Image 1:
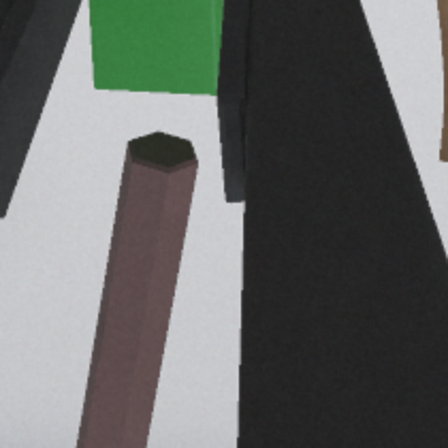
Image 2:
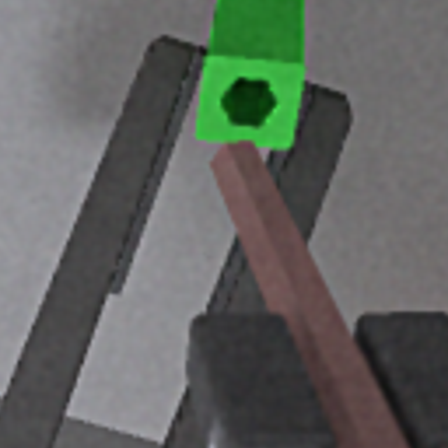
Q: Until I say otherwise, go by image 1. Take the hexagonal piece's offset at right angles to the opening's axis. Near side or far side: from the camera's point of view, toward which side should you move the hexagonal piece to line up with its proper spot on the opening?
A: Far side
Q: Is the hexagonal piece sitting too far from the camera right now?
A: No
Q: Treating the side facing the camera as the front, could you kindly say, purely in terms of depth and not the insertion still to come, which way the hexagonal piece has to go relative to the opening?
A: Toward the back
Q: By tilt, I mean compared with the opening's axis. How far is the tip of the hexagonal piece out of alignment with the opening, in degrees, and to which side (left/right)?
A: 11.5 degrees, right
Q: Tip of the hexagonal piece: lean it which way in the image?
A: Left
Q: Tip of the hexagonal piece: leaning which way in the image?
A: Right
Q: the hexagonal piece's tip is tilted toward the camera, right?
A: yes
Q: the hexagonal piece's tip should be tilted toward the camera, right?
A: no
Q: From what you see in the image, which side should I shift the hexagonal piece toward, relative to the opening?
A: The right
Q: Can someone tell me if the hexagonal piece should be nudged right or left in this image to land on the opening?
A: It should be nudged right.
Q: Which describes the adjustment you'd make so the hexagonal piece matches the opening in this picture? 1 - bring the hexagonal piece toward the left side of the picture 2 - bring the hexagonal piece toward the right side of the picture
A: 2
